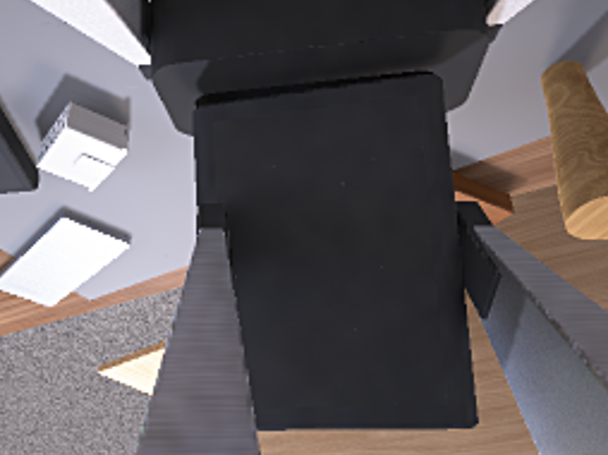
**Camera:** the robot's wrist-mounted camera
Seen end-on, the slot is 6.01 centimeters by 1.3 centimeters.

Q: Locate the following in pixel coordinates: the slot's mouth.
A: (312, 94)
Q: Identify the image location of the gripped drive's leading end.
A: (311, 96)
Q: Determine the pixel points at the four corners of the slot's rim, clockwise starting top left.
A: (191, 95), (439, 68), (432, 92), (200, 116)
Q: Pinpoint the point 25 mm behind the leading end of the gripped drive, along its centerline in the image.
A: (319, 197)
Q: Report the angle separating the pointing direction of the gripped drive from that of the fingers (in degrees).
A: 46.7
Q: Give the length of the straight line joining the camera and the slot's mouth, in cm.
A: 18.9 cm
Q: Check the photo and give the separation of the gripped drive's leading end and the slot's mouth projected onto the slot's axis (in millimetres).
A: 5
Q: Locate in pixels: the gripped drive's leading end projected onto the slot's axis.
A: (313, 110)
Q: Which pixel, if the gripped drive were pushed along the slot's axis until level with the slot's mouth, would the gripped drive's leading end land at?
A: (310, 79)
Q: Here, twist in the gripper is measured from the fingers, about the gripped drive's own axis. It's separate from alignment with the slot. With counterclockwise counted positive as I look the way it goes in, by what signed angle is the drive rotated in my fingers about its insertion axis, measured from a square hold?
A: 16.8°
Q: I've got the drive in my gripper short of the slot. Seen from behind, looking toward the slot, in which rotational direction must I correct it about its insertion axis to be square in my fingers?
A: Clockwise
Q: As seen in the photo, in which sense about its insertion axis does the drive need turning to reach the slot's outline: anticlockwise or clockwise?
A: clockwise
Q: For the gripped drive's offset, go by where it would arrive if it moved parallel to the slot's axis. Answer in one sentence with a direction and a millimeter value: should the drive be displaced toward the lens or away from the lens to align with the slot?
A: It should be displaced 8 mm away from the lens.
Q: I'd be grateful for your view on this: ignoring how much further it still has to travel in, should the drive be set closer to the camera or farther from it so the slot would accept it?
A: farther
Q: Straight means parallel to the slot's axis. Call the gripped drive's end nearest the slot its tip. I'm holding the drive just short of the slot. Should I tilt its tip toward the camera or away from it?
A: Away from the camera.
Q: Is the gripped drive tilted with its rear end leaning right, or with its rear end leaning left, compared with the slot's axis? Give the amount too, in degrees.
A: 0.5° right
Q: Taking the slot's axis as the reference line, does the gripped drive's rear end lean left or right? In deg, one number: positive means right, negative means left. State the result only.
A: 0.5
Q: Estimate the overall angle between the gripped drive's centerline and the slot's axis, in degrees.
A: 7.4
